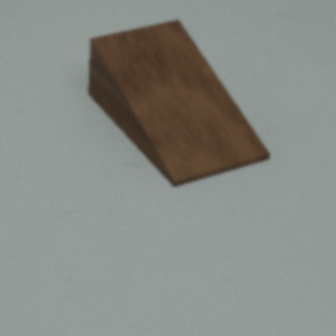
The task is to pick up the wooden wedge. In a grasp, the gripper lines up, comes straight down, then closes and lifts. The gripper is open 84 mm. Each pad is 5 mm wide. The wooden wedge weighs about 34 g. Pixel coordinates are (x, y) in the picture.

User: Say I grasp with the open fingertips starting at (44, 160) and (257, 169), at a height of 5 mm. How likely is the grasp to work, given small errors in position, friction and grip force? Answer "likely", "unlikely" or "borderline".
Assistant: unlikely
